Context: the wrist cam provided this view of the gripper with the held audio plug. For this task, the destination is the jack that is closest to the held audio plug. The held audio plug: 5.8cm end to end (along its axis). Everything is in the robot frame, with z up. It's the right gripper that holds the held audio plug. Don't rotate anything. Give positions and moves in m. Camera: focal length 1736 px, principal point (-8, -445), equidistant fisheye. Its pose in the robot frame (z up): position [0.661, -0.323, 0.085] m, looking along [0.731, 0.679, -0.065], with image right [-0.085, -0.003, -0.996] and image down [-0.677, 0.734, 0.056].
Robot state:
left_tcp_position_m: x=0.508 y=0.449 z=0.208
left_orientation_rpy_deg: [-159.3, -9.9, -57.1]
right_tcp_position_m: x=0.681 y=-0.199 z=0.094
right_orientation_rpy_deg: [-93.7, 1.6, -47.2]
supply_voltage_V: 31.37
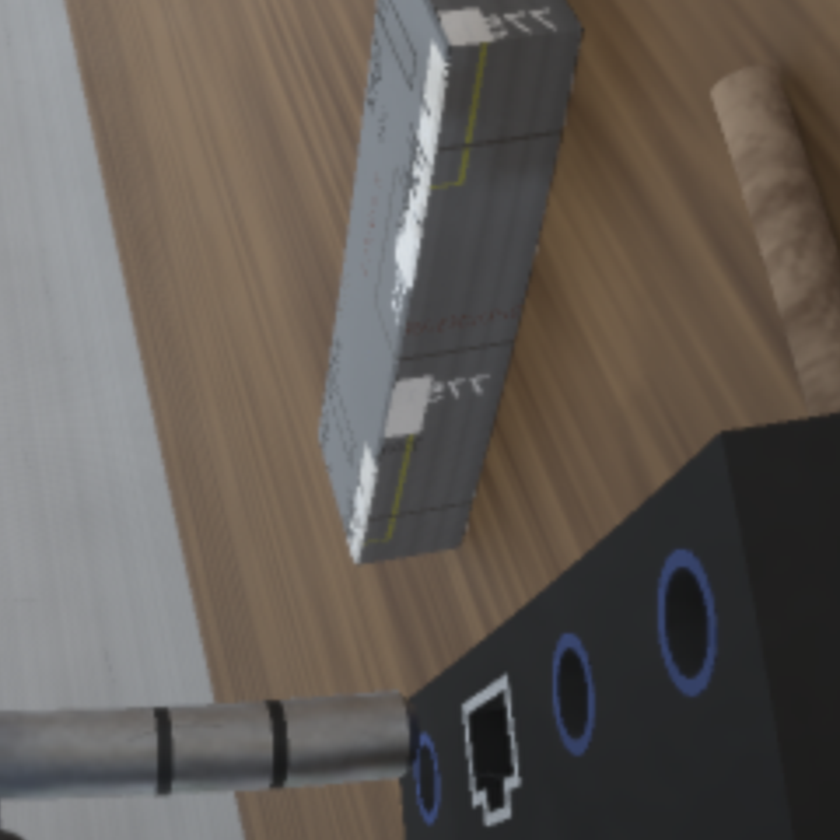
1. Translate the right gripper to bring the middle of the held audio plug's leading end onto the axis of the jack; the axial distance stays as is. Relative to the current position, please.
x=0.001 y=-0.001 z=0.000

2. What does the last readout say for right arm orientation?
[-93.7, 1.6, -47.2]

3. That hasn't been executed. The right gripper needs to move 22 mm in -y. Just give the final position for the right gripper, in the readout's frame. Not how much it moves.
x=0.681 y=-0.221 z=0.094
